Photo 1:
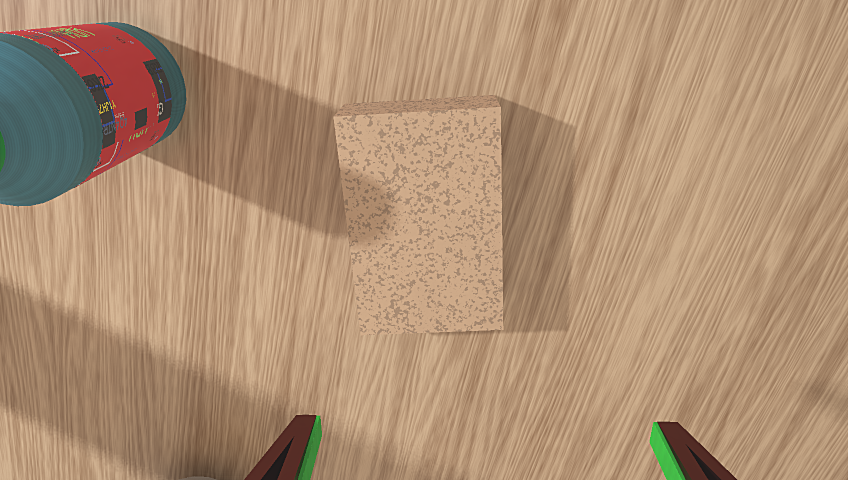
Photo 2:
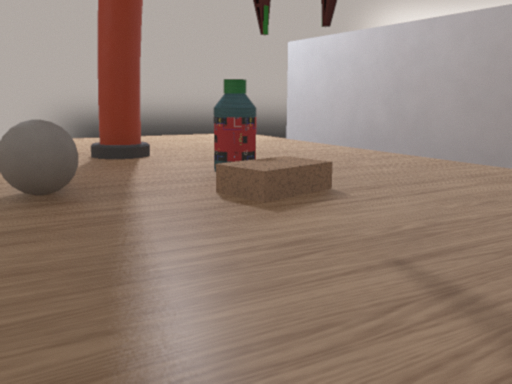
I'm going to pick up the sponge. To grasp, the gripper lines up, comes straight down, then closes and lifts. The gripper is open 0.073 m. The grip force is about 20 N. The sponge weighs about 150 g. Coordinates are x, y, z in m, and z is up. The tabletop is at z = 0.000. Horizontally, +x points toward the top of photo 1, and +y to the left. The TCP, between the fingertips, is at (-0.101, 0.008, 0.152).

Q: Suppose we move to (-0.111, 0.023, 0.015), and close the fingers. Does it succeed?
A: Yes

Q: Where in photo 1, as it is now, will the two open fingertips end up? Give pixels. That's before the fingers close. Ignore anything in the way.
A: (348, 232) and (511, 234)

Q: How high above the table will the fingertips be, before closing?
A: 0.015 m

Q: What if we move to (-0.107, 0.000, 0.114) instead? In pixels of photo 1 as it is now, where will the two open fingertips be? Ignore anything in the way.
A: (376, 353) and (632, 358)

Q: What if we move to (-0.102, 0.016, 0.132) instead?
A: (306, 375) and (593, 380)
